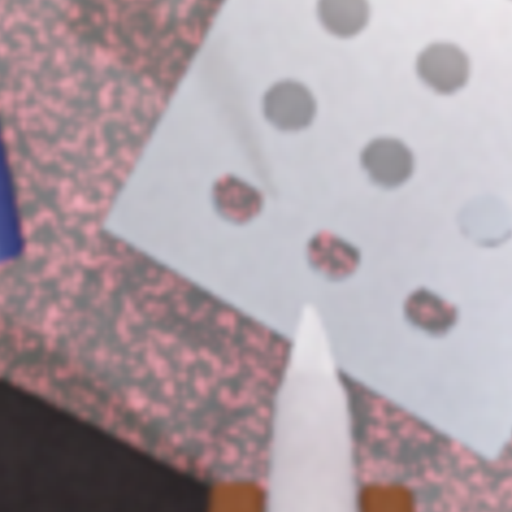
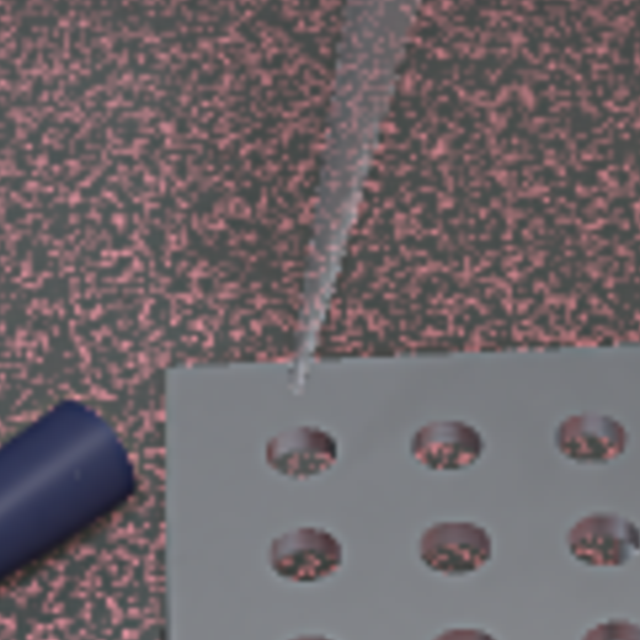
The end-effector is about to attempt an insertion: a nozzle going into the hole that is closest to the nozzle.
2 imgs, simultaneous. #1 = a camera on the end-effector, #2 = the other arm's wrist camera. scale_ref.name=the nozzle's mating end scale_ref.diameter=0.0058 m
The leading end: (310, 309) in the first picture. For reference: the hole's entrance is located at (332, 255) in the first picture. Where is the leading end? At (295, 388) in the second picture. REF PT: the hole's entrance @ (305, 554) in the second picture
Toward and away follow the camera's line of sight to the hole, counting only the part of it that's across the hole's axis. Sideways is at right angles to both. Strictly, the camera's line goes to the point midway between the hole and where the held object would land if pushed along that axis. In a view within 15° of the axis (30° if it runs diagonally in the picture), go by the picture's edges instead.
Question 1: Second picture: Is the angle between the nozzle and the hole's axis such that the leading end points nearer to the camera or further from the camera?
further
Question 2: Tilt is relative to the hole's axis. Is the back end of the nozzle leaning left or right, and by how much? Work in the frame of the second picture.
Right, 12°
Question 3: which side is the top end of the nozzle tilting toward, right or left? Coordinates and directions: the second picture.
right
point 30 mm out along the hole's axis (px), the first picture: (294, 338)
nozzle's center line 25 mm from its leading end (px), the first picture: (310, 355)
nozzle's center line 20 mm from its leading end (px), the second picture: (334, 212)
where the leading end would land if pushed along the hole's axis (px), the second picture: (306, 556)
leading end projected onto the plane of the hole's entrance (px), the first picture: (335, 255)
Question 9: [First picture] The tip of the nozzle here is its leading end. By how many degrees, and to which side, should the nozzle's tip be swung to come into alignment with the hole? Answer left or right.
4 degrees, right
